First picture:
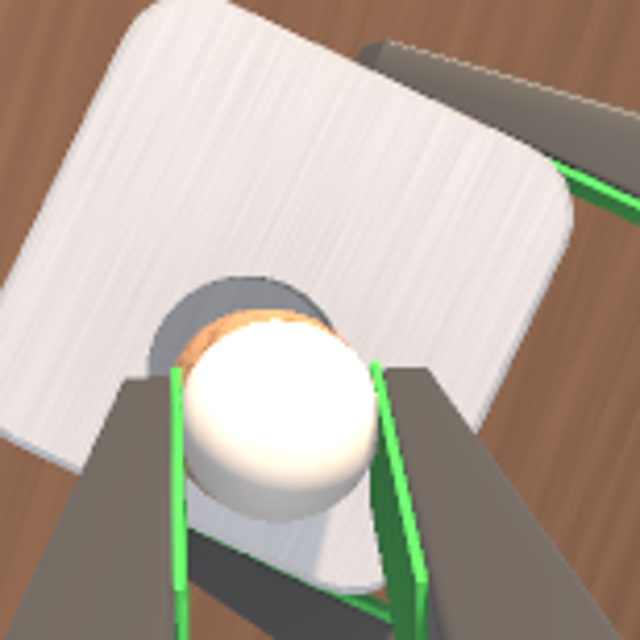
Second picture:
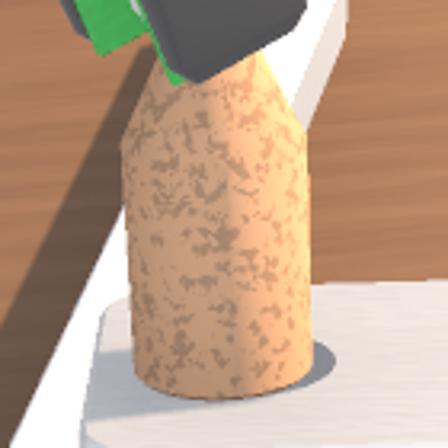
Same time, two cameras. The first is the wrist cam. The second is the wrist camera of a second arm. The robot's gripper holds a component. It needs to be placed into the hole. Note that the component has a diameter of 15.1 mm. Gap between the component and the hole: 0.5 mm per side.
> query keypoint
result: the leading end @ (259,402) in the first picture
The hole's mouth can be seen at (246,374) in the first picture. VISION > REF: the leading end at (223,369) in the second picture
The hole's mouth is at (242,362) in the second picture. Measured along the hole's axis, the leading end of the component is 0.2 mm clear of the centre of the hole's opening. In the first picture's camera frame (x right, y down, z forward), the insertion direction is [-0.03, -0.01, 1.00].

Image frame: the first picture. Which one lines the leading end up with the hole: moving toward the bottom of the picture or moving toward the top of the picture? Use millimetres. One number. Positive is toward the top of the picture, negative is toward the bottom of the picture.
+2.3
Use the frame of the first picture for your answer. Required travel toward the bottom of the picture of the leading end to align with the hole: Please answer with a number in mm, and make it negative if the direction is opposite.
-2.3
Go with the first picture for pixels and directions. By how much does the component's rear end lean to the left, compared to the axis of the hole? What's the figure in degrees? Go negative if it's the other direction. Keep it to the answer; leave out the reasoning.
0
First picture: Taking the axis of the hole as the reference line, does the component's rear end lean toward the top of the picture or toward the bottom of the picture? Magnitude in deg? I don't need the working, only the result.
0 degrees
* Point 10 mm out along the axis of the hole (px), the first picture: (250,377)
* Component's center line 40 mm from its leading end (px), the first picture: (283,425)
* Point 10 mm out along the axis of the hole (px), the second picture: (238,251)
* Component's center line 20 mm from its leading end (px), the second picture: (213,138)
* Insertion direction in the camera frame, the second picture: [0.02, 0.92, 0.39]
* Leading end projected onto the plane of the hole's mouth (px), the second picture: (223,371)
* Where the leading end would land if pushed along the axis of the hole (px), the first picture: (259,402)
